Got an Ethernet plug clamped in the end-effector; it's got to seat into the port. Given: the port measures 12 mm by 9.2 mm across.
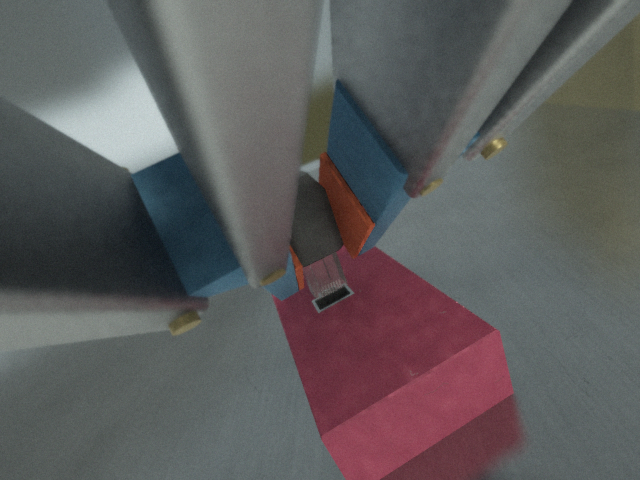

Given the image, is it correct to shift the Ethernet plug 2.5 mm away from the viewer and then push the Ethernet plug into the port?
No. Tilt the Ethernet plug's back end 4 deg to the left, pivoting on its bottom. Twist it 3 deg clockwise, as seen from its back end. Then make that move, and slide it straight in.

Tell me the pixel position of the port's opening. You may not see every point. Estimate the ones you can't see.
(332, 297)

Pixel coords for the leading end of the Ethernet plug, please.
(329, 288)

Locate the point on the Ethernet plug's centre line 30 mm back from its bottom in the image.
(298, 209)

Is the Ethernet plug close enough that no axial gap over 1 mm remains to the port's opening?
No

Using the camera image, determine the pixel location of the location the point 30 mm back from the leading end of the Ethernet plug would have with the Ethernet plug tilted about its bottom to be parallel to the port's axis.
(292, 211)

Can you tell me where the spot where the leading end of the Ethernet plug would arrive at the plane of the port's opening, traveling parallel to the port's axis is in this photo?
(334, 300)
